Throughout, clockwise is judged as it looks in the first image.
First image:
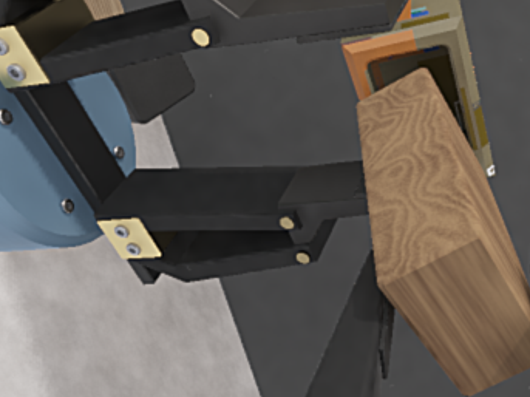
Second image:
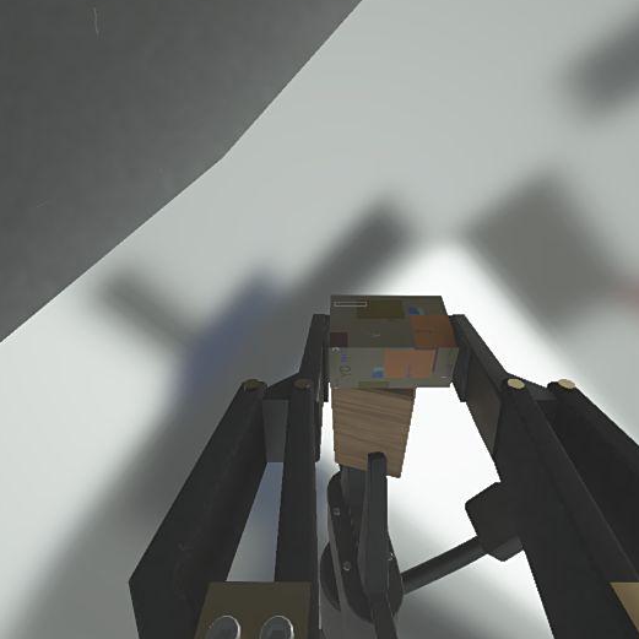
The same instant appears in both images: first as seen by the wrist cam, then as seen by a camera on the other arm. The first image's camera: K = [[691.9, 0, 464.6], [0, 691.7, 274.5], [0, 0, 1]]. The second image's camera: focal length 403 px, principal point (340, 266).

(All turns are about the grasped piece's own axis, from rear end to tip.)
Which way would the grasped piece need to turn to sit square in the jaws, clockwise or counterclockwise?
Clockwise
